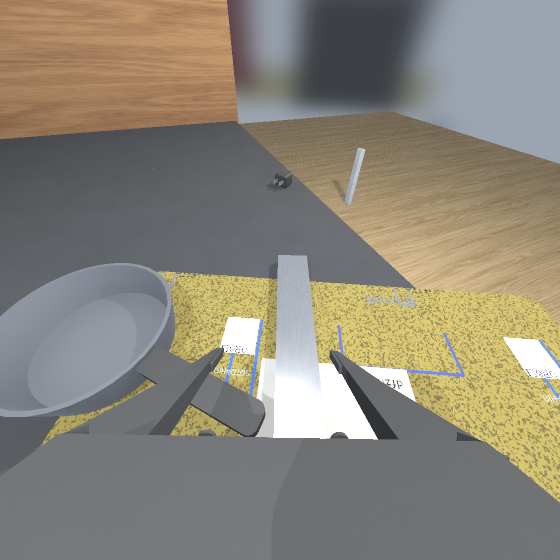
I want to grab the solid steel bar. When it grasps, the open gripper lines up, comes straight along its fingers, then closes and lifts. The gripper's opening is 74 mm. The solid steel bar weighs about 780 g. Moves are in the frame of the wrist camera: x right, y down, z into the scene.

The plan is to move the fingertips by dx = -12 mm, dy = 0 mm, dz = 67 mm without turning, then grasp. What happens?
A finger hits the solid steel bar on the way in.
